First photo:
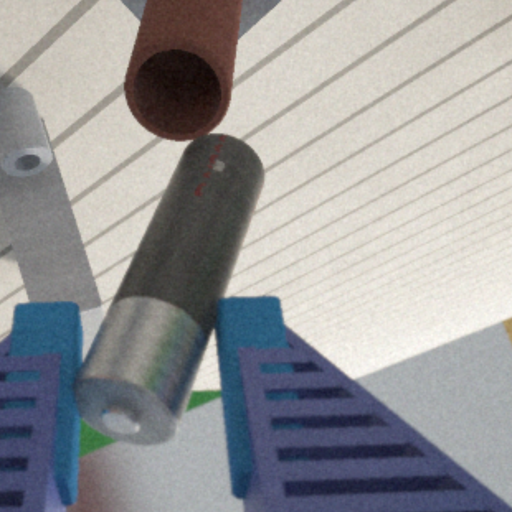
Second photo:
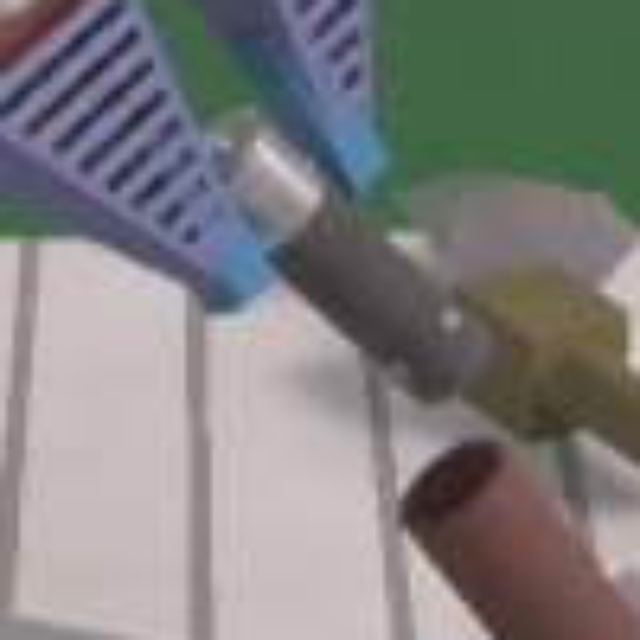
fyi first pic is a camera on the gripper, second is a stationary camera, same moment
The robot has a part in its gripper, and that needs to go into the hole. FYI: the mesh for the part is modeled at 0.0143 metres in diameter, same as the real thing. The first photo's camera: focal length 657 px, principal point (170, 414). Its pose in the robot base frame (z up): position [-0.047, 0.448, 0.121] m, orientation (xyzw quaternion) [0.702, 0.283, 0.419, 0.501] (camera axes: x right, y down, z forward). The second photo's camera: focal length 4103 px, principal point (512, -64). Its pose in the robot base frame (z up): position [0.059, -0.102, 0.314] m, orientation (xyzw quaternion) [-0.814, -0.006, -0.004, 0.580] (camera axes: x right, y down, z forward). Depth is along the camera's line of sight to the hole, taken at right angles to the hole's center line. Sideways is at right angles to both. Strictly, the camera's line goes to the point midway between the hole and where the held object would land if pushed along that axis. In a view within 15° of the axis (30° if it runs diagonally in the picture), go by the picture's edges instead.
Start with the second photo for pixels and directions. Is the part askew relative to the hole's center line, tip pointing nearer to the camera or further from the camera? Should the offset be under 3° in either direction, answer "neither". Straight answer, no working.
Further
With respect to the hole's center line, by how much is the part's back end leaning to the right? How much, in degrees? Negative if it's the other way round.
-8
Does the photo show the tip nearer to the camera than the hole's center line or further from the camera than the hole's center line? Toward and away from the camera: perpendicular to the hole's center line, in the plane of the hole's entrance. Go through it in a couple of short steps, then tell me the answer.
The second photo: tip at (450, 365), hole at (450, 482)
The first photo: tip at (222, 172), hole at (177, 94)
Let g be the gap along the axis, d the offset away from the second photo's camera, and s the offset to the right in the second photo
s ≈ 10.0 mm
In the second photo it looks 12.7 mm out along the axis: 0.88 g + 0.47 d = 12.7
In the first photo it looks 9.6 mm out along the axis: 0.51 g - 0.76 d + 0.4 s = 9.6
Solving: g = 13.5 mm, d = 1.7 mm
Answer: Further
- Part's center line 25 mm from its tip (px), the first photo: (179, 276)
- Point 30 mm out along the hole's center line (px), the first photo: (154, 209)
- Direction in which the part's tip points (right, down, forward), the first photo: [0.29, -0.80, 0.53]
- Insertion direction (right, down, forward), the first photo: [0.12, -0.83, 0.55]
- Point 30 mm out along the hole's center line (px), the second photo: (330, 330)
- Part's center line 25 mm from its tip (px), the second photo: (336, 259)
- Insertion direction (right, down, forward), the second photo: [0.54, 0.75, 0.38]
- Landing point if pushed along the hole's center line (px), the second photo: (503, 433)
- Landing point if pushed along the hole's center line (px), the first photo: (227, 123)
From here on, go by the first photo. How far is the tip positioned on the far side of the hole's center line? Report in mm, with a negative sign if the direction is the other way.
3.8
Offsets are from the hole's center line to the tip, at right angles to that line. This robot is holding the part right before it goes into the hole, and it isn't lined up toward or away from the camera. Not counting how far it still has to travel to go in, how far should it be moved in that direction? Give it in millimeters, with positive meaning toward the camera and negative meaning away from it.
+3.8 mm
